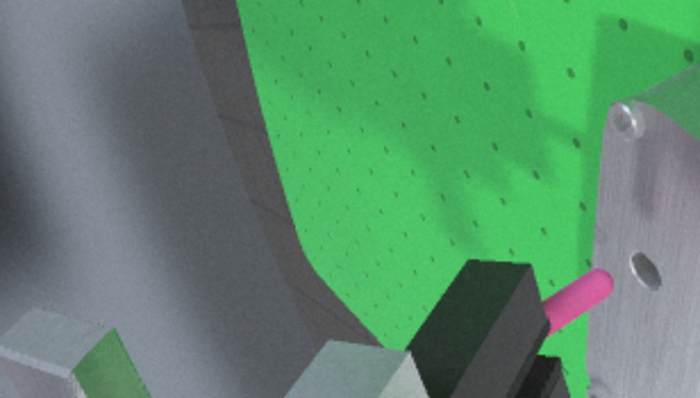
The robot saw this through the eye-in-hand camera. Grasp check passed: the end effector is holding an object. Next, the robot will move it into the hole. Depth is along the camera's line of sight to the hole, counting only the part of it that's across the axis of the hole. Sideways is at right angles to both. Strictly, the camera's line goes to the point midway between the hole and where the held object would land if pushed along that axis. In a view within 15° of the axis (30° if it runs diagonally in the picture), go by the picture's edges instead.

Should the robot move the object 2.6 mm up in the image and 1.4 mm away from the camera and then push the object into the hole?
Not yet. That move goes the wrong way. Move the object 2.6 mm down in the image and 1.4 mm away from the camera. Then push it straight in.
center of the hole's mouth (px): [645, 271]
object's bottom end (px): [609, 276]
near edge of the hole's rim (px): [653, 265]
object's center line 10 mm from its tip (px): [564, 306]
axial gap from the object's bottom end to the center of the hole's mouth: 7.1 mm
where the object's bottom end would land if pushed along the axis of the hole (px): [639, 256]
